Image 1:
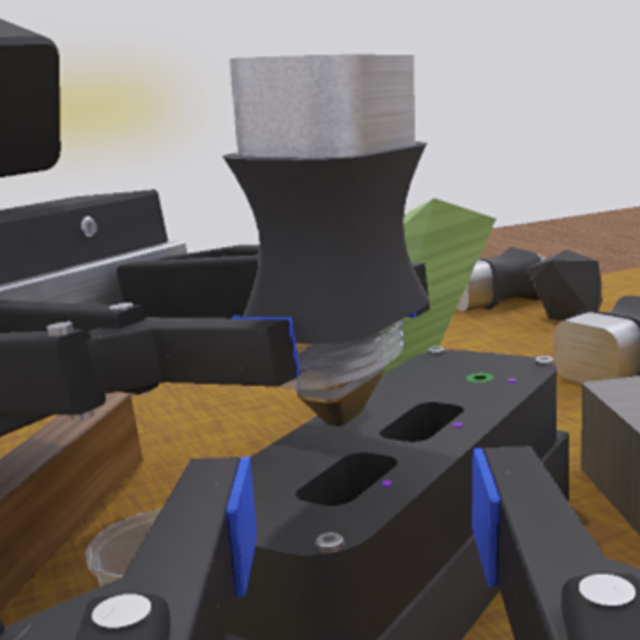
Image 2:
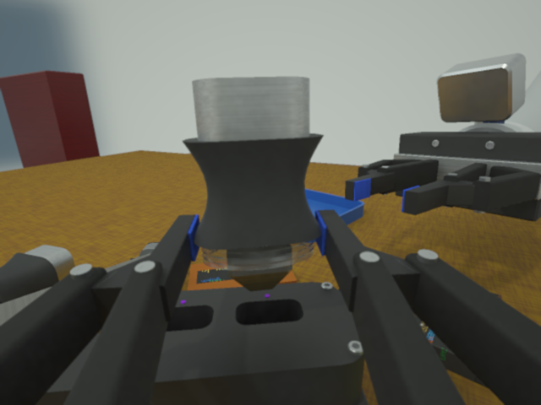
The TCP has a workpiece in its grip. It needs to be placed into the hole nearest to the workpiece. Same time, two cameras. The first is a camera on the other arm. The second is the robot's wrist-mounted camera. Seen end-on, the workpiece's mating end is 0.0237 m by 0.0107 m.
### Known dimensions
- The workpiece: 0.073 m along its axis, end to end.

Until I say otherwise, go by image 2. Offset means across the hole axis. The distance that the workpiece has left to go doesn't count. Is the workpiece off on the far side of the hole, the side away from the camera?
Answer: No

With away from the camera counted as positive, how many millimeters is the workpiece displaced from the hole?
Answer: -1.9 mm

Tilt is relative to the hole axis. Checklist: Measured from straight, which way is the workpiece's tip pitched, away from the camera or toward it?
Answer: The tip is pitched 2° toward the camera.

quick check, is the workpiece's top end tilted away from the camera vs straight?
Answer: yes

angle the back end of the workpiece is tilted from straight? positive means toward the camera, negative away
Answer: -2°

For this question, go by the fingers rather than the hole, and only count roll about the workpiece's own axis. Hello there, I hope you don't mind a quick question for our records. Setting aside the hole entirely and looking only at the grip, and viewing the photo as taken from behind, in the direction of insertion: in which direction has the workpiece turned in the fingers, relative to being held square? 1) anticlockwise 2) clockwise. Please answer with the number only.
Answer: 1

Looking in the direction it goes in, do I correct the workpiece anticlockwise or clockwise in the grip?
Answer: clockwise

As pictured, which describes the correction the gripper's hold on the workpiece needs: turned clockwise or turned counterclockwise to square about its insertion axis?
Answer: It needs to be turned clockwise.

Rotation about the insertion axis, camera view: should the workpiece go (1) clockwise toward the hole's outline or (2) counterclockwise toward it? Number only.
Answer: 1

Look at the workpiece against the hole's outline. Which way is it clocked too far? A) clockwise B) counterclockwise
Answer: B

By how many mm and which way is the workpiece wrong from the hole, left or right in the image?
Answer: 2.9 mm left

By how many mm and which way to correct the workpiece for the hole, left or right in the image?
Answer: 2.9 mm right

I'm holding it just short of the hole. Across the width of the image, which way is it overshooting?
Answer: To the left.
